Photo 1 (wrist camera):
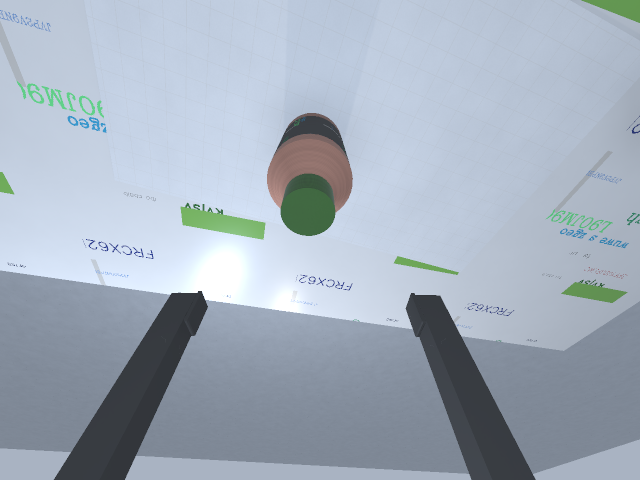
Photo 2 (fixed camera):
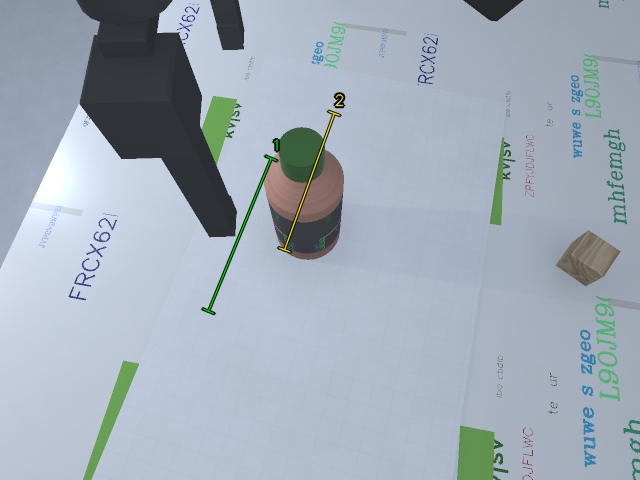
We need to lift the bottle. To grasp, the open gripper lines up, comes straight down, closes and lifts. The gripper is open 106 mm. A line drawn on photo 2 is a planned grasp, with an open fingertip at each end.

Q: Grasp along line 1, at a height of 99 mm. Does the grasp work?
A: No
